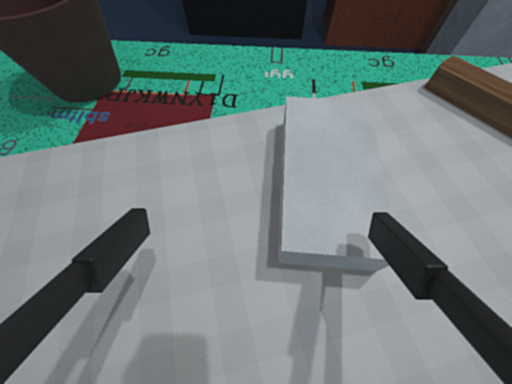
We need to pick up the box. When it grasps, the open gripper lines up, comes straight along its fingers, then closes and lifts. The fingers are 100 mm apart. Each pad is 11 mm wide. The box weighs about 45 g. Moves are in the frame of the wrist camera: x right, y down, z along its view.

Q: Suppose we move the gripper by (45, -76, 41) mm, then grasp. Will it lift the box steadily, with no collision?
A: No.
